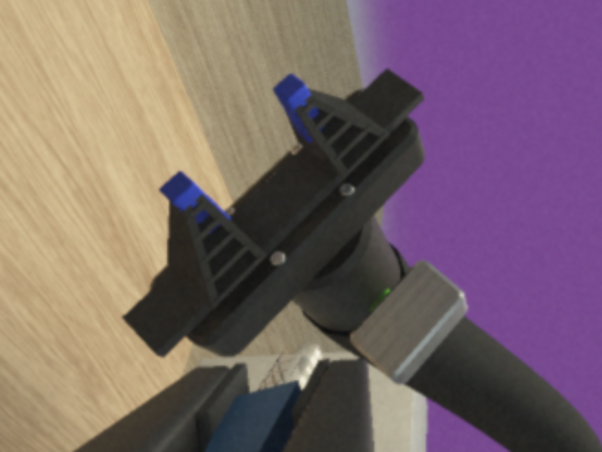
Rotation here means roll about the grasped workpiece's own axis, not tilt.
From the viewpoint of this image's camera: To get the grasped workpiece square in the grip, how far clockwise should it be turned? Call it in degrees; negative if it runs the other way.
+12.7
